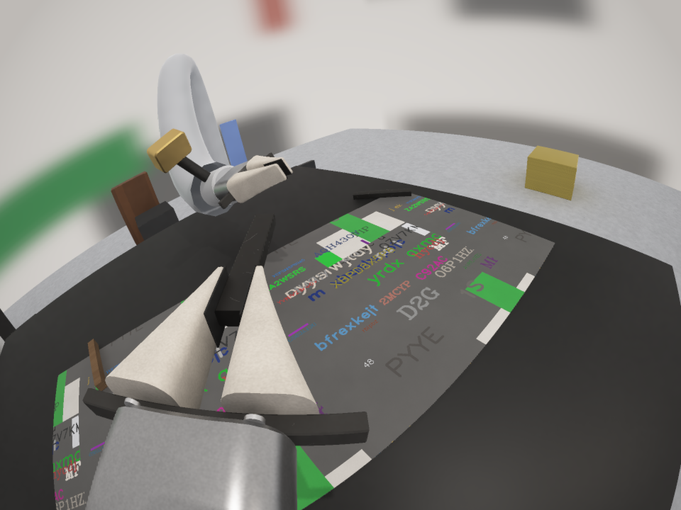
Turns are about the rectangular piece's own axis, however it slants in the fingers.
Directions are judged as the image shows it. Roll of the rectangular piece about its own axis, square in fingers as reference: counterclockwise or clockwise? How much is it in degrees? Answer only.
0°
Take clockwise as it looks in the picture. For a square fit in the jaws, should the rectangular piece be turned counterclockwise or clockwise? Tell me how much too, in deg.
0°
